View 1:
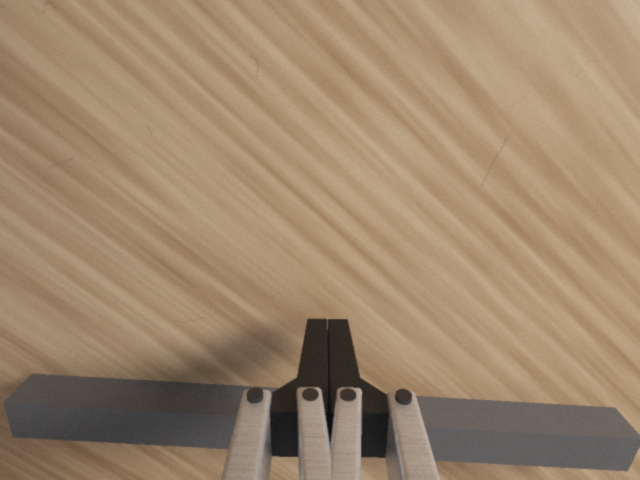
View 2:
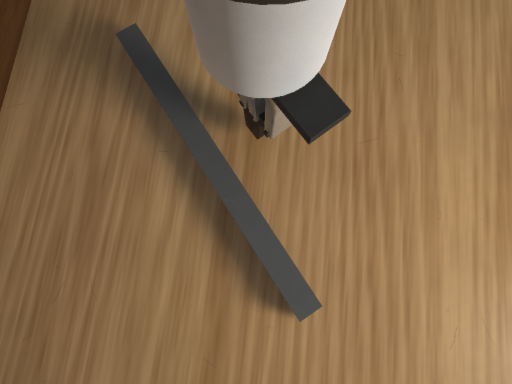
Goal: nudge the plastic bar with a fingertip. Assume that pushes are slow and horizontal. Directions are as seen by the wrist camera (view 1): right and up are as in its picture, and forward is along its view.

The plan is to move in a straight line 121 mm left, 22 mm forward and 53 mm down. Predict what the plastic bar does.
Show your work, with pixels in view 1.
The push goes from [327, 337] to [45, 448].
In view 1, it goes mostly left.
The center of mass is at [326, 421]. Projected to the push's height, it's at [326, 428].
The push's line passes above the center of mass.
Pushing left, above the center of mass, turns it counterclockwise.
Answer: It slides, and turns counterclockwise by about 10° (seen from above).
